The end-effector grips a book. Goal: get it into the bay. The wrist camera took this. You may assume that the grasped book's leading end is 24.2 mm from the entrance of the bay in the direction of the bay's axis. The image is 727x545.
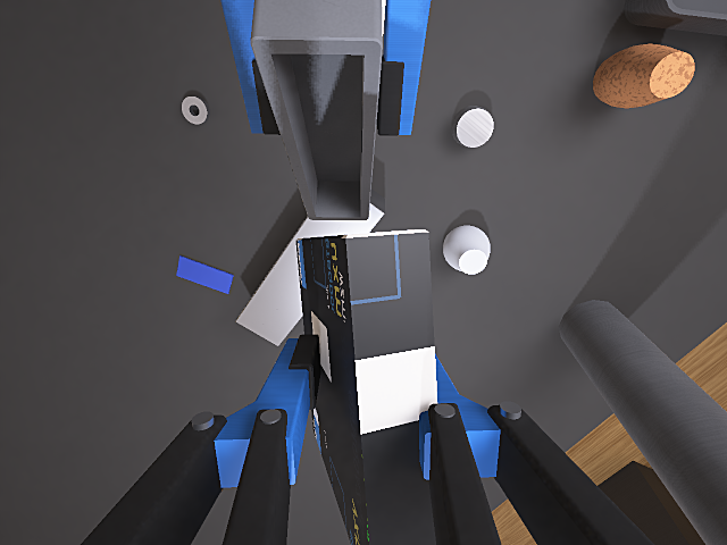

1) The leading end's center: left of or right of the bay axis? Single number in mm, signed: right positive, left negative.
3.4

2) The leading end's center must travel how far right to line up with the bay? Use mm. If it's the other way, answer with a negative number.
-3.4

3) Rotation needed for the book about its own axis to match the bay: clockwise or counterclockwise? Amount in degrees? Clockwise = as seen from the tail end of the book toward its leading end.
Counterclockwise, 16 deg

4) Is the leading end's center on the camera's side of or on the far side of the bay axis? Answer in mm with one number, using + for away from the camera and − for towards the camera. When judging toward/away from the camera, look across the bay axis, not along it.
4.3

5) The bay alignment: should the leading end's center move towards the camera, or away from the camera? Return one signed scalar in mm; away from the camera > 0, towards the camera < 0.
-4.3

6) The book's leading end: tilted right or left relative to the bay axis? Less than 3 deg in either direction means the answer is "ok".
Left

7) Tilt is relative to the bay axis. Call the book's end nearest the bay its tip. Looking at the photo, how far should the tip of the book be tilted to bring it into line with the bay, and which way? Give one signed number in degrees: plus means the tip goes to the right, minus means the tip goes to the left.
6°

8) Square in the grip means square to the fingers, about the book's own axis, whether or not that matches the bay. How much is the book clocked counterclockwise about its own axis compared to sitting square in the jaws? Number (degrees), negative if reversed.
-16

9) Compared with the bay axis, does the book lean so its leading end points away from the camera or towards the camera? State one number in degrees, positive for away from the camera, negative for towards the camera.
-20

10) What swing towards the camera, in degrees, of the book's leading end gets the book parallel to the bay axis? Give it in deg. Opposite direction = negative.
-20

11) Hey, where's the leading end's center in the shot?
(340,235)

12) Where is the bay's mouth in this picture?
(331,164)

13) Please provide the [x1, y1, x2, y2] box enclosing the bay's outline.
[270, 53, 364, 217]

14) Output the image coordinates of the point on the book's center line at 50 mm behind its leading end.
(351,376)

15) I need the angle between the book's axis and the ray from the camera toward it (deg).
90 deg

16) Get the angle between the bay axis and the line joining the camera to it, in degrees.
59 deg

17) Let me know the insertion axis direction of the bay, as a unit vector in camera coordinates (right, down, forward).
[0.00, -0.97, 0.25]

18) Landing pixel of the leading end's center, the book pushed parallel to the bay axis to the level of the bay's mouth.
(341,171)
